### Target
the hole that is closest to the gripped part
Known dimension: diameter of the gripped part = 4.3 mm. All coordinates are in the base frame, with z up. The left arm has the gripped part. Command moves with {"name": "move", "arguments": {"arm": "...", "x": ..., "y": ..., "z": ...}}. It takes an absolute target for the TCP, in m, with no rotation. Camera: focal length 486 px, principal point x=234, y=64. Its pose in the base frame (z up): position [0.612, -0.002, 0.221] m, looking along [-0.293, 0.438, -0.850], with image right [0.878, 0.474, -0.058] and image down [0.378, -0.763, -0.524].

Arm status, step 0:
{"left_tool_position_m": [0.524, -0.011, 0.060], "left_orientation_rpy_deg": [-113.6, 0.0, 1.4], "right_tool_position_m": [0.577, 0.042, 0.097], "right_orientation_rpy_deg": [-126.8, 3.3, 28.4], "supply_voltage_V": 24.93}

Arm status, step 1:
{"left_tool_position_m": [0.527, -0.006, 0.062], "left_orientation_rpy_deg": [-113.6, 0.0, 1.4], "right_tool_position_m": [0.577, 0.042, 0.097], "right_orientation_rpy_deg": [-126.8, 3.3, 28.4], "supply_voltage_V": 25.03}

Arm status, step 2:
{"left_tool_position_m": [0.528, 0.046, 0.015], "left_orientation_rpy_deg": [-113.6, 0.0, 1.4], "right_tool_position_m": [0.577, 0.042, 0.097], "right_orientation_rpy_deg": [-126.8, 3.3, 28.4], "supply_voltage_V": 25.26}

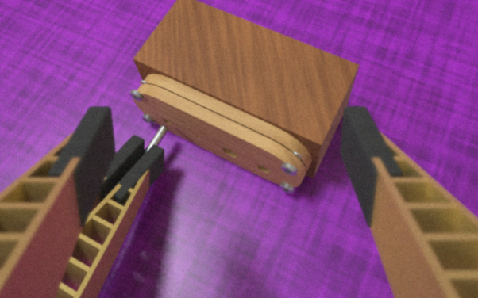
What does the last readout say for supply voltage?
25.26 V
